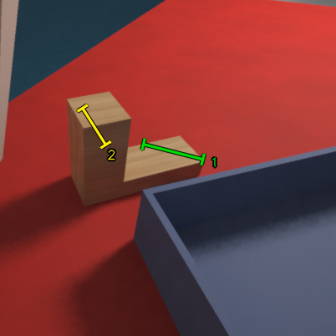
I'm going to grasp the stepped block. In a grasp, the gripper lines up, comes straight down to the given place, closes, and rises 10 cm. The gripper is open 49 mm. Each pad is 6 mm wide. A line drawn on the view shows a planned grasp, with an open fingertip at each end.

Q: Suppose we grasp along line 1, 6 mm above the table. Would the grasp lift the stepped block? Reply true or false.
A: false
